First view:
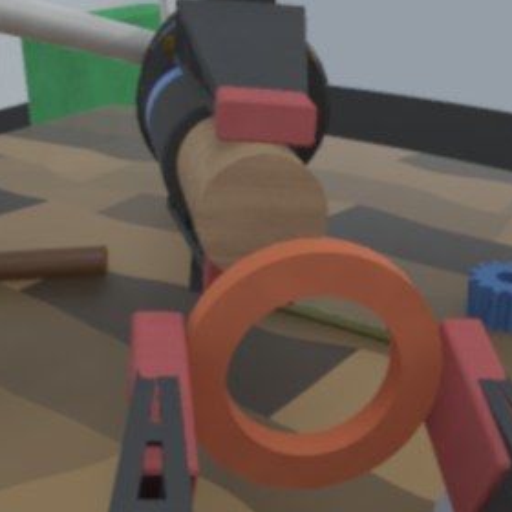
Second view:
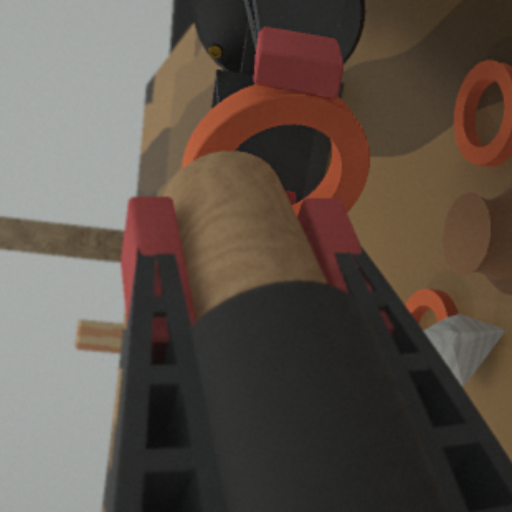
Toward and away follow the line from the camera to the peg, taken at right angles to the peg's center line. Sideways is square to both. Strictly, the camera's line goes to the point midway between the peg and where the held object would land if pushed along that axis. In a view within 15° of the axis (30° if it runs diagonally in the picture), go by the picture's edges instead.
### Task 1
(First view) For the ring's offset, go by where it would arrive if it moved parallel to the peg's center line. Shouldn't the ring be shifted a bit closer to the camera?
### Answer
Yes

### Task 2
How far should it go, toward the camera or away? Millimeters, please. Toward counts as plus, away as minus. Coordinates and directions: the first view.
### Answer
+17.2 mm

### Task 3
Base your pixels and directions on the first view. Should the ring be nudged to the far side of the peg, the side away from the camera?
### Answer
No

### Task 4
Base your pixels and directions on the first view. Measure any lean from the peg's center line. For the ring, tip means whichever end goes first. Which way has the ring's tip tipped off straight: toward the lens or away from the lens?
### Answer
Away from the lens, by 2°.

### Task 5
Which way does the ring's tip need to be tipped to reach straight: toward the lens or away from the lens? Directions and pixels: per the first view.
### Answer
Toward the lens, by 2°.

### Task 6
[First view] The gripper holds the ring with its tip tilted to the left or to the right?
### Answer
The tip is tilted to the right.

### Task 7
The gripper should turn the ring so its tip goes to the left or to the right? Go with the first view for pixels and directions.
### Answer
So the tip goes to the left.

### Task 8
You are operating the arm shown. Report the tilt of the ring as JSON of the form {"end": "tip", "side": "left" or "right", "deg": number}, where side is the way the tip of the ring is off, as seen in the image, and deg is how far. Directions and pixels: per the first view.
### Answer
{"end": "tip", "side": "right", "deg": 2}
